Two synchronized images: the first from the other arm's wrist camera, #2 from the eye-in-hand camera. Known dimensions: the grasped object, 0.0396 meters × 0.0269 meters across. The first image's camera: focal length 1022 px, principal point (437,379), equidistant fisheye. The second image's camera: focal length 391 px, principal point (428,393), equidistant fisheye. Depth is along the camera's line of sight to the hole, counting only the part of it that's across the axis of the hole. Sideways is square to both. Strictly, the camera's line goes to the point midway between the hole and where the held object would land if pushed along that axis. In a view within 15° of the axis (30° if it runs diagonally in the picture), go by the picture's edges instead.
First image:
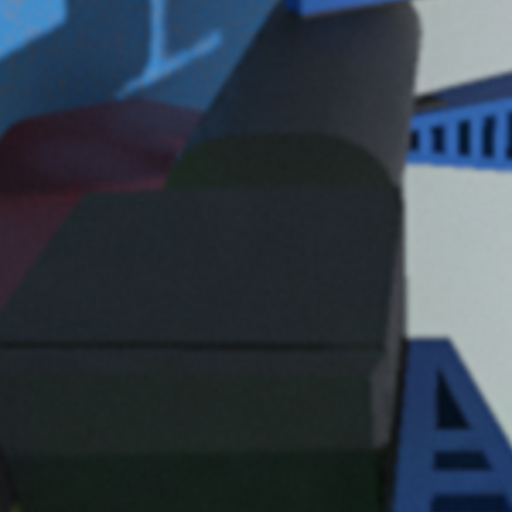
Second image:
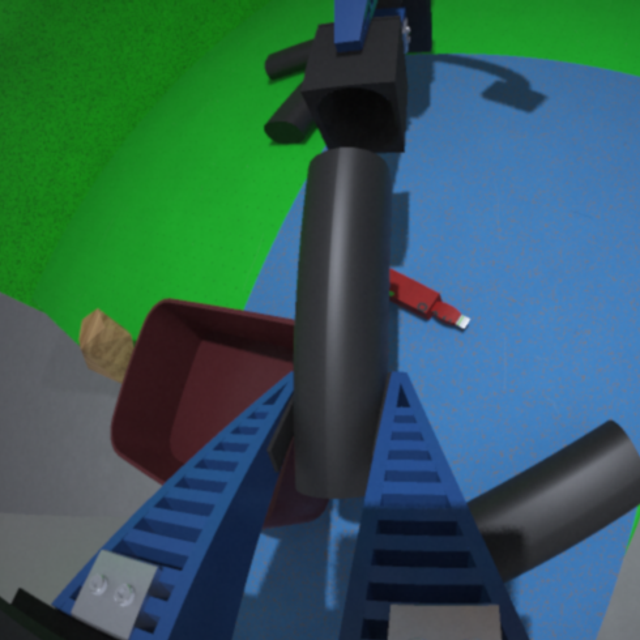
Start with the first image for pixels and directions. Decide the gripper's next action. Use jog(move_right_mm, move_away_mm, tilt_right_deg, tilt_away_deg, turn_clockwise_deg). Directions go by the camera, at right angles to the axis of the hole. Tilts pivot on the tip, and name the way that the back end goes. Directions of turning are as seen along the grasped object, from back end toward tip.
jog(0.0, 0.0, 0, 0, 0)

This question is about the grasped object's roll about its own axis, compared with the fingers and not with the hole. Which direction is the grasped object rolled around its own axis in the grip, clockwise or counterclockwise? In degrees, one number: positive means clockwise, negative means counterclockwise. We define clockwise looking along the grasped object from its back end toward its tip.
0

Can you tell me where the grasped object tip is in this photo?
(278,210)

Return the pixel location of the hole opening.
(250,289)

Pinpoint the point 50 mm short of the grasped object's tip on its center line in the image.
(317,103)

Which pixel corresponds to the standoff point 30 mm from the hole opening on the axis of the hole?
(282,199)

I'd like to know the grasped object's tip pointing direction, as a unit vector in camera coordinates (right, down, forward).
[-0.02, 0.58, -0.81]

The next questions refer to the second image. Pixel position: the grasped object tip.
(352,178)

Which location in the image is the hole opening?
(358,123)

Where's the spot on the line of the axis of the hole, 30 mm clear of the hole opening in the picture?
(351,189)

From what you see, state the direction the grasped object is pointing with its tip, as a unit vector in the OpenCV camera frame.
[0.00, -1.00, -0.01]

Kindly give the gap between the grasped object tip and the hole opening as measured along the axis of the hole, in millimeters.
25.7 mm

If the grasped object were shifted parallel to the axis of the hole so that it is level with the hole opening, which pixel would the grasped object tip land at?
(357,123)

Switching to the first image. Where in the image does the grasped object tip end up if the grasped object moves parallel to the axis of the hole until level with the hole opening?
(250,290)

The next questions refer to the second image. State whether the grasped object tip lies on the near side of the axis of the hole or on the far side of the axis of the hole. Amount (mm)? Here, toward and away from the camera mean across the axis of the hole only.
0.0 mm
